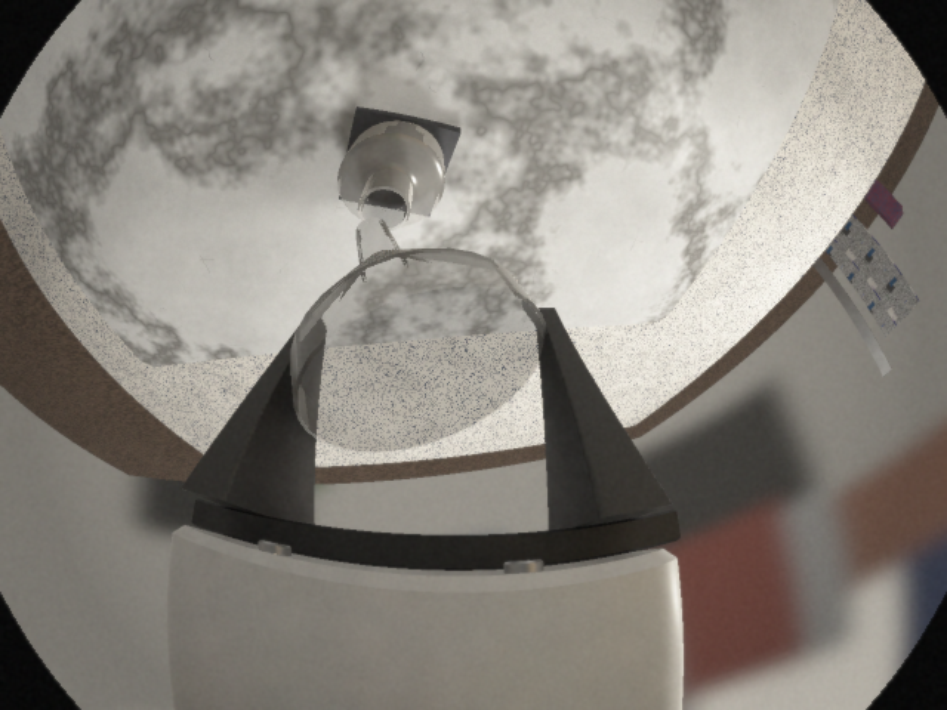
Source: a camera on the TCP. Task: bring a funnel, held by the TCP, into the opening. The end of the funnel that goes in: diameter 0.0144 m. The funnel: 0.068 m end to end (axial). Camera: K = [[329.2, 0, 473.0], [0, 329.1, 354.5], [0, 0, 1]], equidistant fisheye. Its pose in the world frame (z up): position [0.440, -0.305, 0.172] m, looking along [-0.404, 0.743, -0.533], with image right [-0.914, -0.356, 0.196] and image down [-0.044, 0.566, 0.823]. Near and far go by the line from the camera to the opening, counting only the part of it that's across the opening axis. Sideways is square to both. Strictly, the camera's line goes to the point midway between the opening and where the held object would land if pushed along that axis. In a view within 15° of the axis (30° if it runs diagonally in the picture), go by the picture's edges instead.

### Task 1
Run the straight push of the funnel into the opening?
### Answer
Not yet. Tilt the funnel's tail end 16° left and 8° away from the camera, pivoting on its leading end. Shift the funnel 2.6 mm right. Then slide it straight in.
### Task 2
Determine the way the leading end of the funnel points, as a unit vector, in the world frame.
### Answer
[0.16, 0.13, -0.98]
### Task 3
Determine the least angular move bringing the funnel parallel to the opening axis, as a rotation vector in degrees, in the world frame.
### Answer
[-7, 16, 1]
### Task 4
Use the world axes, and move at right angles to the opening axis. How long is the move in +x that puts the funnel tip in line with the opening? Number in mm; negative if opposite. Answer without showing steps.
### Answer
-2.5
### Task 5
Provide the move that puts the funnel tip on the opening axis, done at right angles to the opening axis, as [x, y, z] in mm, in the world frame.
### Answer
[-2.5, 0.3, 0.3]
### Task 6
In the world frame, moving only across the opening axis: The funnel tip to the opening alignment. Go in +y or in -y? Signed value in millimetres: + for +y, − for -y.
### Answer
+0.3
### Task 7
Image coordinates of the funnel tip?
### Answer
(371, 231)
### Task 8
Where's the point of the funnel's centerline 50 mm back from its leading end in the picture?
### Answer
(406, 331)
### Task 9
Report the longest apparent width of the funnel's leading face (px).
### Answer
33 px
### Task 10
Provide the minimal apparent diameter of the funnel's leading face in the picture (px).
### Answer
27 px
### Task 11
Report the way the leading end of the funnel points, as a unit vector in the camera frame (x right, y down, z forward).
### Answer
[-0.39, -0.74, 0.55]
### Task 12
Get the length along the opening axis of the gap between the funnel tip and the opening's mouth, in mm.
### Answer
17.5 mm
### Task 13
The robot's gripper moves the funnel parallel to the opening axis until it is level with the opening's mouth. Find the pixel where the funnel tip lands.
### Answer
(377, 207)
